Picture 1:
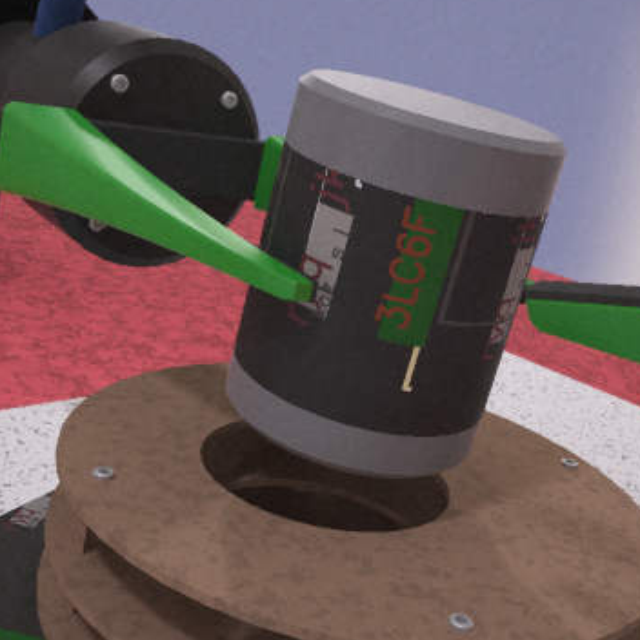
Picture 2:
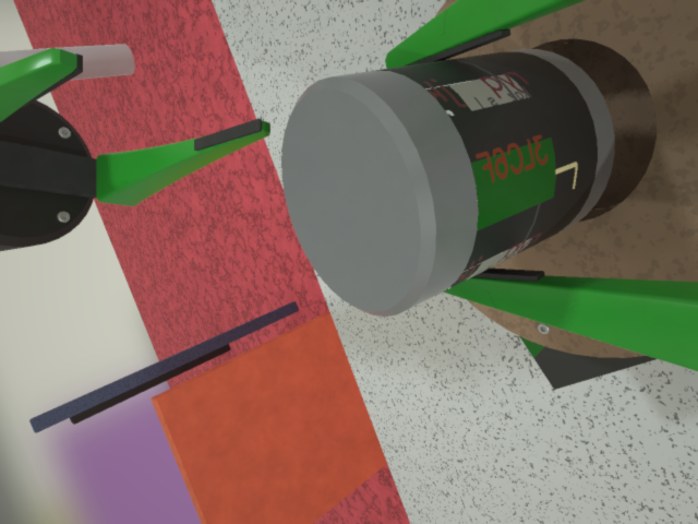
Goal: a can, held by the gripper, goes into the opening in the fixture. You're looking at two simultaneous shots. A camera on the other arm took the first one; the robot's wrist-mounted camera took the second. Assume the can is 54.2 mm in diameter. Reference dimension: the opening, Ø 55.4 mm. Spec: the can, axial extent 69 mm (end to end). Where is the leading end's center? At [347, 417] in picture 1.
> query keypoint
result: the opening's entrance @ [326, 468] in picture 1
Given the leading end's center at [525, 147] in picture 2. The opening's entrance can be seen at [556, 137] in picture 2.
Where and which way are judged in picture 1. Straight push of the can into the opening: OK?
Not yet. Tilt the can's rear end 3 degrees left and 3 degrees away from the camera, pivoting on its leading end. Shift the can 2.1 mm left and 1.9 mm away from the camera. Then slide it straight in.
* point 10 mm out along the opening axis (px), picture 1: [335, 426]
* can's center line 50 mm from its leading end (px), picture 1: [409, 196]
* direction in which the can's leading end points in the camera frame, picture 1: [-0.25, 0.93, 0.27]
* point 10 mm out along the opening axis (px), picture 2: [539, 142]
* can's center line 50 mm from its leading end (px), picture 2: [402, 186]
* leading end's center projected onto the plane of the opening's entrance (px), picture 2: [547, 139]
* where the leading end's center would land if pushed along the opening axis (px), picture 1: [335, 474]
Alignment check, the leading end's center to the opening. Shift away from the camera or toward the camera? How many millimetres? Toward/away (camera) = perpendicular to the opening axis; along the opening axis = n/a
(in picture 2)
toward, 2.9 mm
